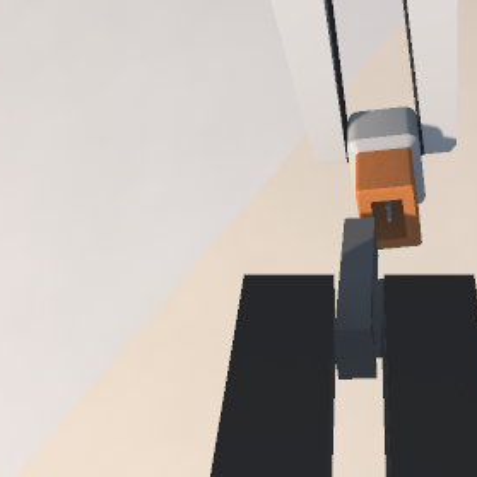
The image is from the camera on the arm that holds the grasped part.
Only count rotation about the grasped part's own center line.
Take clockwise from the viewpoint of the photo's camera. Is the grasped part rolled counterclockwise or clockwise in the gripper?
counterclockwise
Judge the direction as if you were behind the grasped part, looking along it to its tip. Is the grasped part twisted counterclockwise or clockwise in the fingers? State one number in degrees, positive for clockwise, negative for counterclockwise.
-5
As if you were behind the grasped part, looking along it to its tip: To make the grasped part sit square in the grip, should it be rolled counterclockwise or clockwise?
clockwise
